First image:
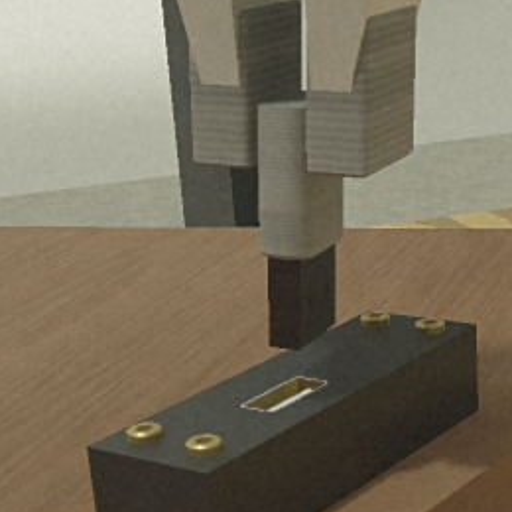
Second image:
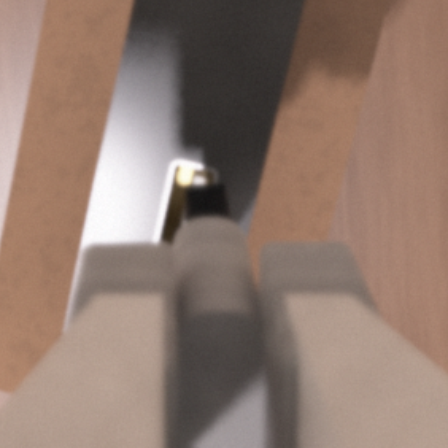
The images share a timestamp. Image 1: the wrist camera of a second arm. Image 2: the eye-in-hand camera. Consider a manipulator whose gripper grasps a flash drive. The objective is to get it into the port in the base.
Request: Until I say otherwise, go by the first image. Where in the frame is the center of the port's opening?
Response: (285, 394)
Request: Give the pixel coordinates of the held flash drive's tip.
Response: (303, 335)
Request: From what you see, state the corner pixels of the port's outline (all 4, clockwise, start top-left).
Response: (241, 406), (297, 377), (327, 382), (272, 411)
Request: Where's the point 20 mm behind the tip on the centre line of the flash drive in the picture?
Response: (301, 183)
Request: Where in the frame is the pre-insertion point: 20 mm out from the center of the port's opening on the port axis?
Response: (273, 246)
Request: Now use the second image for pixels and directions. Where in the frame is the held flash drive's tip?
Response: (204, 233)
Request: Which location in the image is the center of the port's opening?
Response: (184, 215)
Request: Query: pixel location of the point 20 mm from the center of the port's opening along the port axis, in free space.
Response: (174, 296)
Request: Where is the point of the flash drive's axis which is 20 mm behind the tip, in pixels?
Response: (213, 326)
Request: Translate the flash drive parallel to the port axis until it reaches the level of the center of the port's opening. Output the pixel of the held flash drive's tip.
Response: (206, 205)
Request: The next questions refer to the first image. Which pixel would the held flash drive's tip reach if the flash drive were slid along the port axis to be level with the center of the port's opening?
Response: (307, 392)
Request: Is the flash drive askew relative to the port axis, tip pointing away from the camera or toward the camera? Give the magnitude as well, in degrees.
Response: 1.5° away
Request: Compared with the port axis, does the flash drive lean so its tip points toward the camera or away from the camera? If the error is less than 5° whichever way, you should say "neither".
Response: neither
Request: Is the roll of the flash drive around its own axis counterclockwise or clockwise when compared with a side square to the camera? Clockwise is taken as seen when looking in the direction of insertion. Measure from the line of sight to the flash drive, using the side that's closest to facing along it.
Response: clockwise
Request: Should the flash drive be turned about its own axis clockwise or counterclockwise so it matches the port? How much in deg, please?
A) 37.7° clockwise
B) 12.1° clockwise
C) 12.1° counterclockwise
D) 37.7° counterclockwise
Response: B
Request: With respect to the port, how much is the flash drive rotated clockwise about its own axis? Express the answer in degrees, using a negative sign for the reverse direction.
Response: -12.1
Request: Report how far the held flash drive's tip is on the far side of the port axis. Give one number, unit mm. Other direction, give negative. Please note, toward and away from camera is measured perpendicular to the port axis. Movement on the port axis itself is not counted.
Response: 0
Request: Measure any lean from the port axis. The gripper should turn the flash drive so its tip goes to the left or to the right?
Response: So the tip goes to the right.
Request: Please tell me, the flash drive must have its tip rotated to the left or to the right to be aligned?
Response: To the right.
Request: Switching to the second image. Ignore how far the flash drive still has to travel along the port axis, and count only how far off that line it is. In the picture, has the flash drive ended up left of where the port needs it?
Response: No
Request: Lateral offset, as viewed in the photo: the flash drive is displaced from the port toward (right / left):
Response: Right
